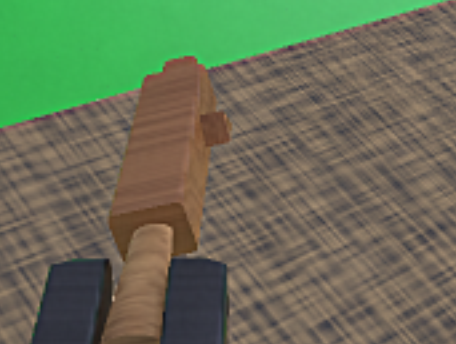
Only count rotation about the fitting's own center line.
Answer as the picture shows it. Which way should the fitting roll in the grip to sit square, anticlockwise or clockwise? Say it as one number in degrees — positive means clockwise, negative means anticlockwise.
14.7
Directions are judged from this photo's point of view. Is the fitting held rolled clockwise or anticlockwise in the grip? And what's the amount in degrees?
14.7° anticlockwise
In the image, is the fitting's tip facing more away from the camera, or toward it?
Away
